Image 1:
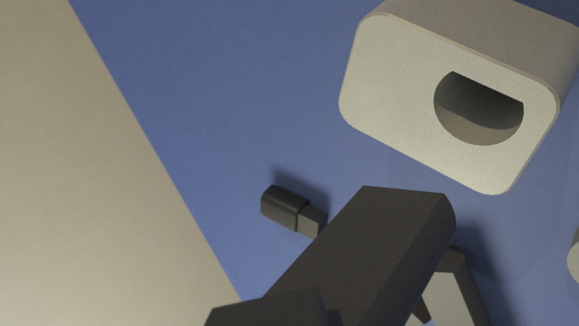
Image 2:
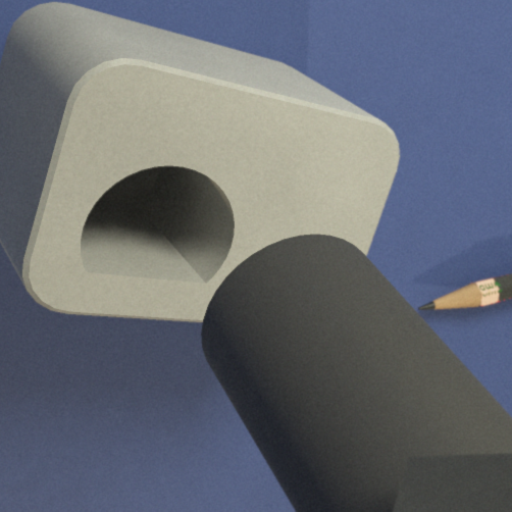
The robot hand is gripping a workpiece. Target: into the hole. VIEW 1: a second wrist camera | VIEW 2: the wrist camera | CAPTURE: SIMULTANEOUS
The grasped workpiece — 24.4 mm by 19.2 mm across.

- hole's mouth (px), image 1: [476, 107]
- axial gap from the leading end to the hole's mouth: 43.6 mm
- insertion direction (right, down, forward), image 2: [-0.60, -0.37, 0.71]
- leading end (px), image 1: [405, 214]
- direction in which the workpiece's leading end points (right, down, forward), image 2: [-0.56, -0.48, 0.68]
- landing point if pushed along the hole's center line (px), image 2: [177, 196]
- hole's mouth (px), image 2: [161, 237]
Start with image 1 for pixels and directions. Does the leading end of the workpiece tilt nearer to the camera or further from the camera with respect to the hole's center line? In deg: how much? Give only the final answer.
7° further
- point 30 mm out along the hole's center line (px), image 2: [231, 319]
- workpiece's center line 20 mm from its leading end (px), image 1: [370, 262]
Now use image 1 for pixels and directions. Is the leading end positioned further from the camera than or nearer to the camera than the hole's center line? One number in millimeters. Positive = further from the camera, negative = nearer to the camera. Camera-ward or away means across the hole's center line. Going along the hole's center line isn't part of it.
7.5
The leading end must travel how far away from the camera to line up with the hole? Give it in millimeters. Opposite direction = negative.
-7.5
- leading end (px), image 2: [293, 314]
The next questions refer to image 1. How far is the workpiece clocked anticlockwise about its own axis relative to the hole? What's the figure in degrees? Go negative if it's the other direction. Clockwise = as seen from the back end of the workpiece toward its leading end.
28
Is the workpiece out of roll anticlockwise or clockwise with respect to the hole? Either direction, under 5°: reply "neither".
anticlockwise
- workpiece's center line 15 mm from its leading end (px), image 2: [343, 382]
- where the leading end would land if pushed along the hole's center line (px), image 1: [464, 126]
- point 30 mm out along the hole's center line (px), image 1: [438, 163]
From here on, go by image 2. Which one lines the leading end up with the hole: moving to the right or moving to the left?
left
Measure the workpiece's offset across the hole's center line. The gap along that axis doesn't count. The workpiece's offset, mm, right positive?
3.8 mm
